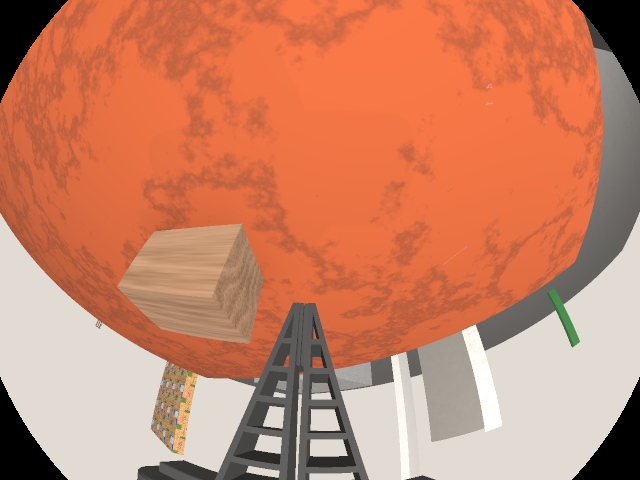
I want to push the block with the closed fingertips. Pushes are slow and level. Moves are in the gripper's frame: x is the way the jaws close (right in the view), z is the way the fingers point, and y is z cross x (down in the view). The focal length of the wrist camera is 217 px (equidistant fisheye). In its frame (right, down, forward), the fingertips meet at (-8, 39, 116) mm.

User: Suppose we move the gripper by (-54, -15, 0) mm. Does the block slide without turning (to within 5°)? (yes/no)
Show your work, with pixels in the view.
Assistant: The push goes from (305, 310) to (206, 288).
In the view, it goes mostly left.
The center of mass is at (193, 284). Projected to the push's height, it's at (185, 300).
The push's line passes above the center of mass.
Pushing left, above the center of mass, turns it counterclockwise.
Answer: no
